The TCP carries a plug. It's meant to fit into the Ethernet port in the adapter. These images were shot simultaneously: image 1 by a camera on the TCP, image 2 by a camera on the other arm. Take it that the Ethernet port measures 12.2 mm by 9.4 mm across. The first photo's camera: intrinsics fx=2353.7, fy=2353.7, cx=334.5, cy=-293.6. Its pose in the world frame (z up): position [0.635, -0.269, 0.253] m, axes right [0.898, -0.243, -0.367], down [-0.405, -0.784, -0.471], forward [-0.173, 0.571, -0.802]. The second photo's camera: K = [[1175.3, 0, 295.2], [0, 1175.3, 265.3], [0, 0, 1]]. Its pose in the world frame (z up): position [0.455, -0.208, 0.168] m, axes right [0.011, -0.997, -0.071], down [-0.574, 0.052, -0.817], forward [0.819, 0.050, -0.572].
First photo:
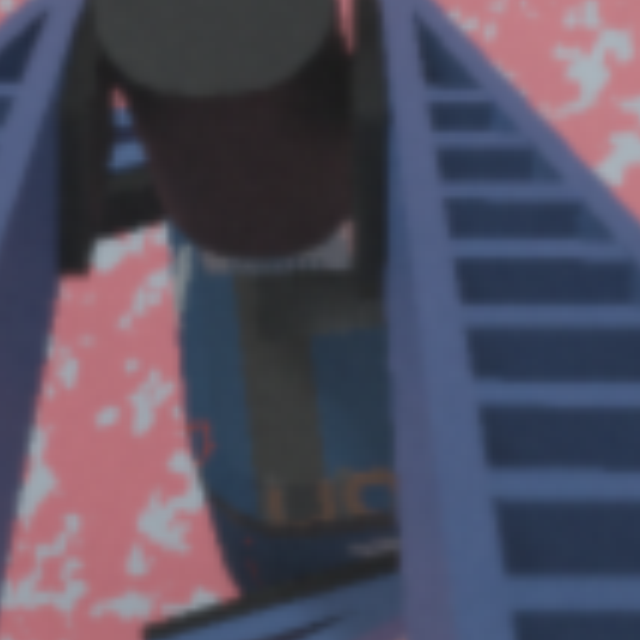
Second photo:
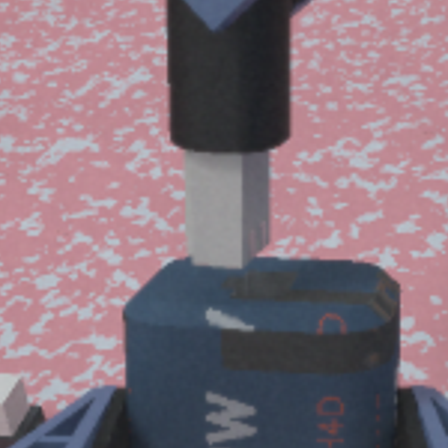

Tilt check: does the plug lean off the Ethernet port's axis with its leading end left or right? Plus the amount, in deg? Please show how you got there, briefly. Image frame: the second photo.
Leading end at (232,254)
20 mm back along its center line: (230,102)
If it were straight, that would be at (230,101)
The difference has a component of 0.6 px right
At about 7.97 px/mm, that's 0.6 / 7.97 = 0.1 mm
Its tail end leans asin(0.1 / 20) = 0° that way
So: 0 degrees

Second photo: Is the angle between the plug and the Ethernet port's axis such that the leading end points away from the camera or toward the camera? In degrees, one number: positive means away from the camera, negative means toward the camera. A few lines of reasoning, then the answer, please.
If it were straight, the plug would be seen about 75° from end-on
It's seen about 73° from end-on
Its tail end leans 75 - 73 = 2° toward the camera, so its leading end points away from the camera
So: 2

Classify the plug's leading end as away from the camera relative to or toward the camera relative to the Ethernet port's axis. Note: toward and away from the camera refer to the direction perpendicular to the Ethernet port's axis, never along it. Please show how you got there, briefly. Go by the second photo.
The second photo: leading end at (232,254), Ethernet port at (265,283)
The first photo: leading end at (279,231), Ethernet port at (329,289)
Let g be the gap along the axis, d the offset away from the second photo's camera, and s the offset to the right in the second photo
s ≈ -4.3 mm
In the second photo it looks 3.8 mm out along the axis: 0.96 g + 0.28 d = 3.8
In the first photo it looks -3.6 mm across the axis (right is positive): 0.97 d + 0.24 s = -3.6
Solving: g = 4.7 mm, d = -2.6 mm
So: toward

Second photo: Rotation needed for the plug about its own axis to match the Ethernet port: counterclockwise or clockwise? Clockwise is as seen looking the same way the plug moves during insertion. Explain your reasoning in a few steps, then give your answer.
Across its leading end, its midline runs from (201,251) to (265,257)
Matched to the Ethernet port, that would run from (200,253) to (266,256)
So it's rolled about 7° clockwise
So: counterclockwise
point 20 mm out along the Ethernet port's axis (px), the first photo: (322,202)
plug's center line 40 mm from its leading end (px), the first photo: (227,35)
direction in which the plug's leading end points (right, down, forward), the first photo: [0.07, 0.52, 0.85]
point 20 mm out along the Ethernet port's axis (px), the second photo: (264,135)
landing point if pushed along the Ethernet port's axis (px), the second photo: (233,289)
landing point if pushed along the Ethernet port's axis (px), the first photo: (282,251)

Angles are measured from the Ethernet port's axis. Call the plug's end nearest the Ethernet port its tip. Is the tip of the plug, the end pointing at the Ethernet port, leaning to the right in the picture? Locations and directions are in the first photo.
Yes

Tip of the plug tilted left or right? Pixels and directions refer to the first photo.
Right
